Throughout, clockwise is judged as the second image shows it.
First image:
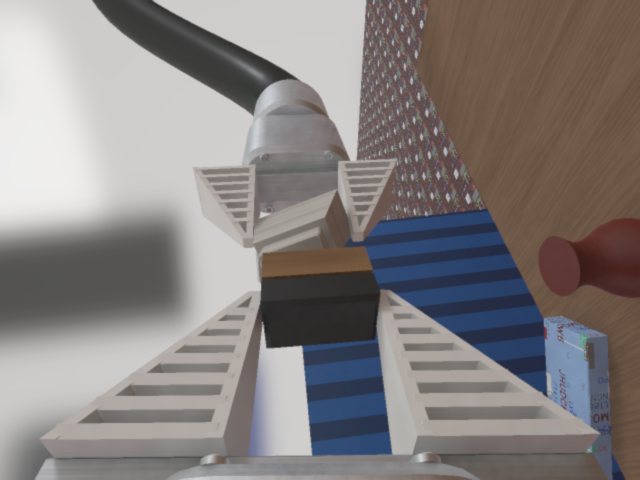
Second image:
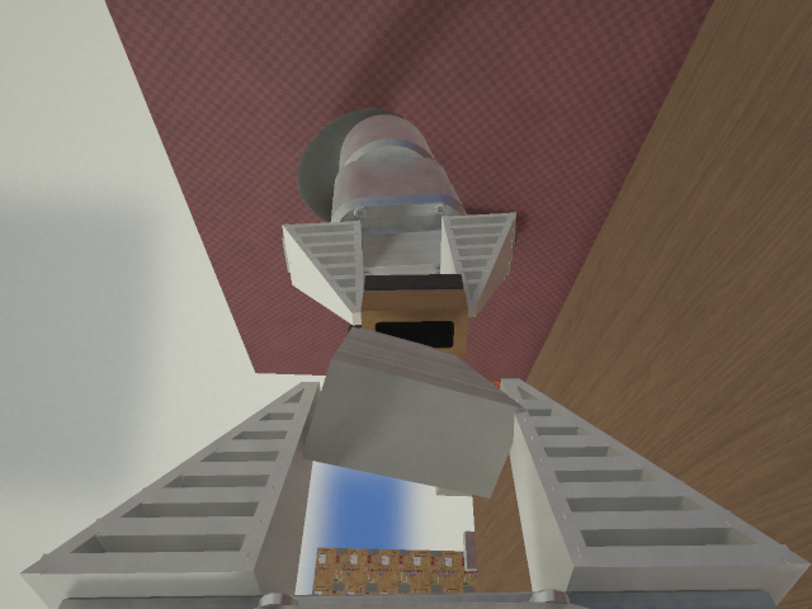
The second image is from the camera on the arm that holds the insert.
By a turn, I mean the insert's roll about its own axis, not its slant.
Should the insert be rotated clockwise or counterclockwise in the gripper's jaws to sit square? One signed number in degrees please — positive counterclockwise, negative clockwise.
19
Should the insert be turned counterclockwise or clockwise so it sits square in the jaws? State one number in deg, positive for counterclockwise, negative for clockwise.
19
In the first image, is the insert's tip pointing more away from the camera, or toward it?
toward
